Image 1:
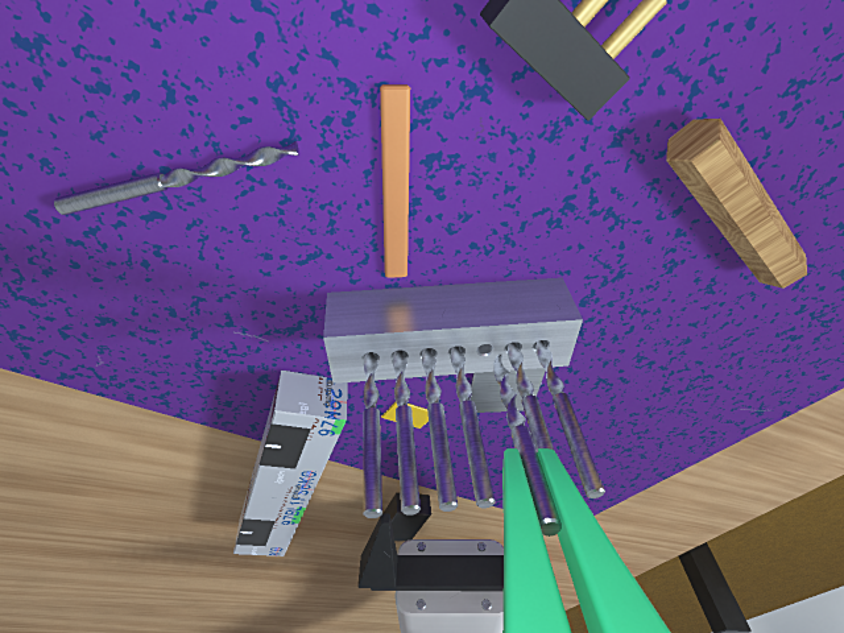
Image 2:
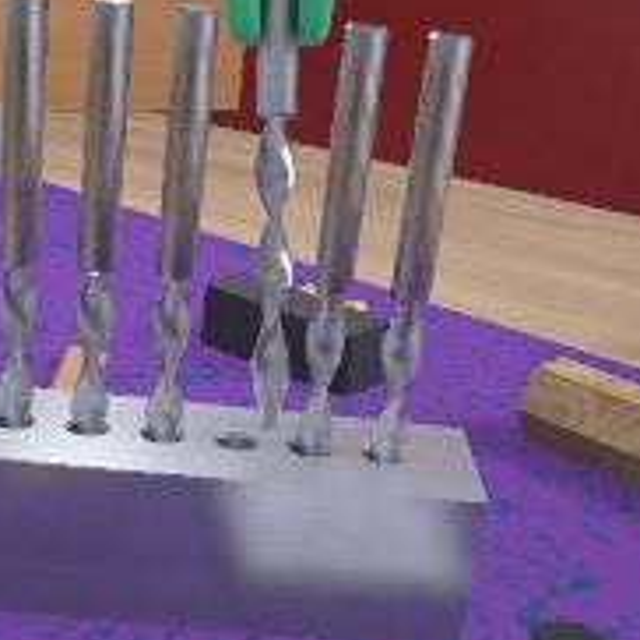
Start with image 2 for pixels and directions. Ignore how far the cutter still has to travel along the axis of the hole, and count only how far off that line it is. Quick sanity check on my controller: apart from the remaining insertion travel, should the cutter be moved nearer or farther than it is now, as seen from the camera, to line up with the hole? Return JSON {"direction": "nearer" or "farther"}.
{"direction": "farther"}
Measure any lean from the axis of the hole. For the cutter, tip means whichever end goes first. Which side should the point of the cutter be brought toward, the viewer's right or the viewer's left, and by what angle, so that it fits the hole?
The viewer's left, 5°
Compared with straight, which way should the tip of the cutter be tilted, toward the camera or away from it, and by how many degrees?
Away from the camera, 20°
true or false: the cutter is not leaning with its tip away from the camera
true
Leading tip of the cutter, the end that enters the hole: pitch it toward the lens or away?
Away
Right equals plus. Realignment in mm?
-4.3 mm
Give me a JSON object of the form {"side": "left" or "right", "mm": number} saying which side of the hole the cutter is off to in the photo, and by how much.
{"side": "right", "mm": 4.3}
